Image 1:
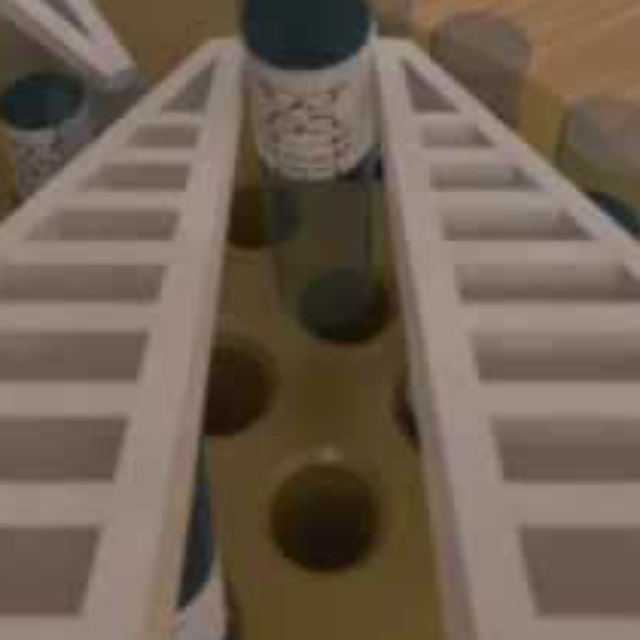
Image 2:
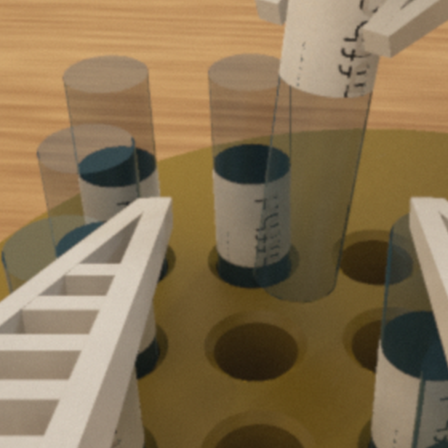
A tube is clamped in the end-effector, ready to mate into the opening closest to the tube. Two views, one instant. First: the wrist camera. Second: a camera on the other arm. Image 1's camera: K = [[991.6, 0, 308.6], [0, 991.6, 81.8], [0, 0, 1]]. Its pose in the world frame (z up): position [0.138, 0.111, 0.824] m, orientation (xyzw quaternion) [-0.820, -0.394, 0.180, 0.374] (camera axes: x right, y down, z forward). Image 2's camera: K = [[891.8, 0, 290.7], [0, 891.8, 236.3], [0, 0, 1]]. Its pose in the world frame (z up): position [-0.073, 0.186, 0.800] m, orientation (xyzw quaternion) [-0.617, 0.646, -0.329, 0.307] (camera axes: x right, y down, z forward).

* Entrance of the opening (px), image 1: [345, 299]
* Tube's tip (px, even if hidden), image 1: [324, 285]
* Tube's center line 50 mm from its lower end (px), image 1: [310, 90]
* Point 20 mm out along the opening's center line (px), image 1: [348, 226]
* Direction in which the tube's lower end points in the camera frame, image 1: [0.05, 0.66, 0.75]
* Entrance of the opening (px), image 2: [255, 344]
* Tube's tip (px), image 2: [294, 280]
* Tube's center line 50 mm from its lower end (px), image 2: [334, 31]
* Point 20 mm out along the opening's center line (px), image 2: [254, 265]
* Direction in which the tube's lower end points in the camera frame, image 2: [-0.13, 0.84, 0.52]
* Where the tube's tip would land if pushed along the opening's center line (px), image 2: [293, 332]
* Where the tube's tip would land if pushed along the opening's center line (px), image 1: [324, 333]
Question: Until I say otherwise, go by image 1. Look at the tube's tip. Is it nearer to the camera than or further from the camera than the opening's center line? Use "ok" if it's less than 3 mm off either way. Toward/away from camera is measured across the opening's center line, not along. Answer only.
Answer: Nearer
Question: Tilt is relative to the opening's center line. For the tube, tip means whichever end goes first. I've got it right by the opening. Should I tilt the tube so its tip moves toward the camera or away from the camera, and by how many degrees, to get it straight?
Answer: Tip toward the camera, 8.1°
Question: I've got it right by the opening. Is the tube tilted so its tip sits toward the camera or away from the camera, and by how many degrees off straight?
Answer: Tip away from the camera, 8.1°
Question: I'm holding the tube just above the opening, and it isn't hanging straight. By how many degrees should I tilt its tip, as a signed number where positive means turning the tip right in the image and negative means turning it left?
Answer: -2.4°
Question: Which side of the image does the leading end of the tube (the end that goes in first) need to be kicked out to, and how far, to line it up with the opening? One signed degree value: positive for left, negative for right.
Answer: 2.4°
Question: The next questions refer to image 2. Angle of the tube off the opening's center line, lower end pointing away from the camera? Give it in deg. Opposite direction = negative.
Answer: -4.8
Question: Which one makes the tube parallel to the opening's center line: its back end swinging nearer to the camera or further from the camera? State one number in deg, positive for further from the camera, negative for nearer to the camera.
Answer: -4.8
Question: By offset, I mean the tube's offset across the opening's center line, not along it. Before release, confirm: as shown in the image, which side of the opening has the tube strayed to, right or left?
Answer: Right
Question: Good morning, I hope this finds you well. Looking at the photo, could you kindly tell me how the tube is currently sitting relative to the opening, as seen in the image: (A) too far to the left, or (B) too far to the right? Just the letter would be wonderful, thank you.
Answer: B
